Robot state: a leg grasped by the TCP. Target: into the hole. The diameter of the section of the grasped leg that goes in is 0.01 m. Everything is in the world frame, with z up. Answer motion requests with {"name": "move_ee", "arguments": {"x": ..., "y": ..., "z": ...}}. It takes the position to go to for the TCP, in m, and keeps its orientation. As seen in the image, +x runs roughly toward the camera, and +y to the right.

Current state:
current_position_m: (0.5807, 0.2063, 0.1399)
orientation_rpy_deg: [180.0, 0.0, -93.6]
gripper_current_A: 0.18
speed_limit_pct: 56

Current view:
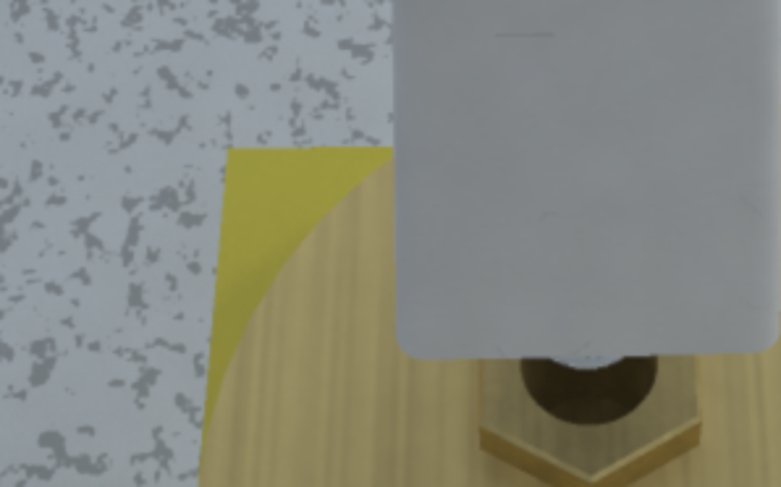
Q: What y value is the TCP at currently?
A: 0.2063 m

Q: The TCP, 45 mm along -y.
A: {"name": "move_ee", "arguments": {"x": 0.5807, "y": 0.1613, "z": 0.1399}}

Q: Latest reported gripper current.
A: 0.18 A

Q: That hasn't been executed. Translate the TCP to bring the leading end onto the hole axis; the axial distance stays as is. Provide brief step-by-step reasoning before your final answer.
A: Now at (0.5807, 0.2063, 0.1399)
Move by (0.0000, 0.0002, 0.0000)
x: 0.5807 + 0.0000 = 0.5807
y: 0.2063 + 0.0002 = 0.2065
z: 0.1399 + 0.0000 = 0.1399
Answer: {"name": "move_ee", "arguments": {"x": 0.5807, "y": 0.2065, "z": 0.1399}}
